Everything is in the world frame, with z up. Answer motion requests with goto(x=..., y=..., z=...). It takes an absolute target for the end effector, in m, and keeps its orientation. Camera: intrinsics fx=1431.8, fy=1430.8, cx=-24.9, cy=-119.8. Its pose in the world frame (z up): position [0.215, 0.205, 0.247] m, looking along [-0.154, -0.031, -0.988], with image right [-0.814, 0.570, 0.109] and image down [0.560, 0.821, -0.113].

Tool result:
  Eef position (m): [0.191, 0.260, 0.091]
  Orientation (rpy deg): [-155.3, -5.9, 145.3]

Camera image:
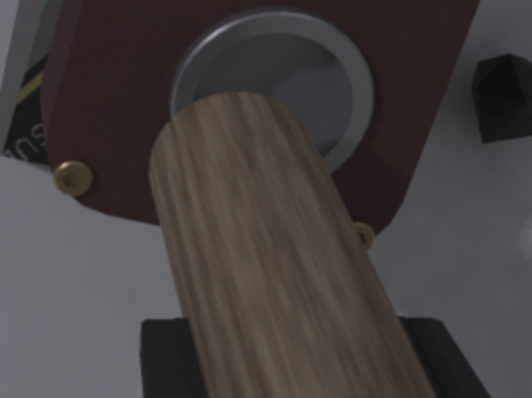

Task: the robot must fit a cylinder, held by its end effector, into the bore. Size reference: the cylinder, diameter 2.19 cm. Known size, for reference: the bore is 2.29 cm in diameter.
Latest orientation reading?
[-155.3, -5.9, 145.3]
